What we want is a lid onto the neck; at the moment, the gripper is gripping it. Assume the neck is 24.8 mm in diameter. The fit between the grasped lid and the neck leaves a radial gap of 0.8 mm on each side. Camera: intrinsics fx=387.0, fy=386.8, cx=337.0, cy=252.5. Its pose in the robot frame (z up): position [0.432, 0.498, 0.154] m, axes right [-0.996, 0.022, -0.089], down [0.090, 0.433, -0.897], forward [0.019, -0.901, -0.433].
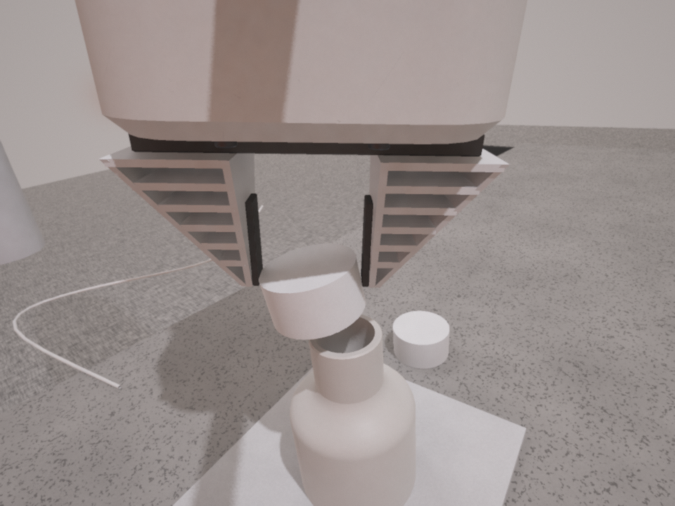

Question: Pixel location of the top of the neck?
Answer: (344, 333)
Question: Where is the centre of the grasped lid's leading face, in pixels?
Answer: (319, 309)
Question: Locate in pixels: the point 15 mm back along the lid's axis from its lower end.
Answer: (308, 270)
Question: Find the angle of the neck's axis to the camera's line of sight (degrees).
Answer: 53 degrees
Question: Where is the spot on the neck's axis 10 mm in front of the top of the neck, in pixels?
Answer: (342, 308)
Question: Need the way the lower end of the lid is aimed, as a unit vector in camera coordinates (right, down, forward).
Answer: [0.21, 0.88, 0.42]
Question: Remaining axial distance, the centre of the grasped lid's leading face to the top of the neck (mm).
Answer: 9 mm
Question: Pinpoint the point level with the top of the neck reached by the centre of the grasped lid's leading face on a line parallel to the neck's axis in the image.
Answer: (322, 330)
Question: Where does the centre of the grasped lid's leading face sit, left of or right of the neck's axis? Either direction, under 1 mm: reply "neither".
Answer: Left
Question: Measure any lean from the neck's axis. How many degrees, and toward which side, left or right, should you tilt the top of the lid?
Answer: 7 degrees, right
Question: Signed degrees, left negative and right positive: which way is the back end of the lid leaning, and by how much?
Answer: -7°
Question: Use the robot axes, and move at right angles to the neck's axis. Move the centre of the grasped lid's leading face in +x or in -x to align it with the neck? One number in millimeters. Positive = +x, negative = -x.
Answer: -8
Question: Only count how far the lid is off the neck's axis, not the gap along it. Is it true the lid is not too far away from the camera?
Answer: No
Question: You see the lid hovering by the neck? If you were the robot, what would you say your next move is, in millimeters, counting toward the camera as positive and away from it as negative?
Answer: +3 mm
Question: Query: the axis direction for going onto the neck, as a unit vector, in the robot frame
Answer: [0.00, 0.00, -1.00]
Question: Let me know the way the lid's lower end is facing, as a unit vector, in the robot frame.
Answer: [-0.12, 0.01, -0.99]
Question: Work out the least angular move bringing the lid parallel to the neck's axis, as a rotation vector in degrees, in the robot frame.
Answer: [0, -7, 0]
